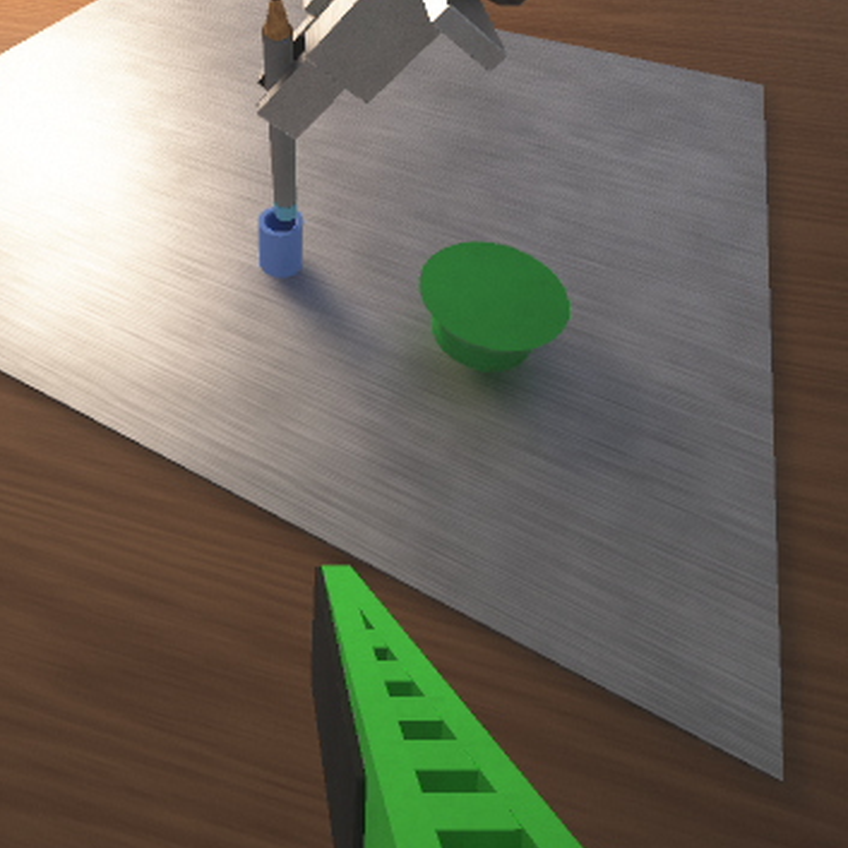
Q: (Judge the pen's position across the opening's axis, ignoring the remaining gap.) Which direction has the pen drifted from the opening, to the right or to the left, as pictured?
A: It has drifted to the right.
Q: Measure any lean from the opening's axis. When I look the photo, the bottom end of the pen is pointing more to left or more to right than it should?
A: right
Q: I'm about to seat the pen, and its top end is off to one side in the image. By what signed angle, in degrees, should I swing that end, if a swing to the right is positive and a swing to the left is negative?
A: 2°
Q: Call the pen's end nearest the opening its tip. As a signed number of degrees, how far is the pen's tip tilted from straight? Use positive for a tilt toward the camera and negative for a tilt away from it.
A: -18°
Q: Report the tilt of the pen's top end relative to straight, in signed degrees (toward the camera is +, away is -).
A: +18°
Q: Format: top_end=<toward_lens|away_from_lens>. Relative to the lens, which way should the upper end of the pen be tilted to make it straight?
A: top_end=away_from_lens
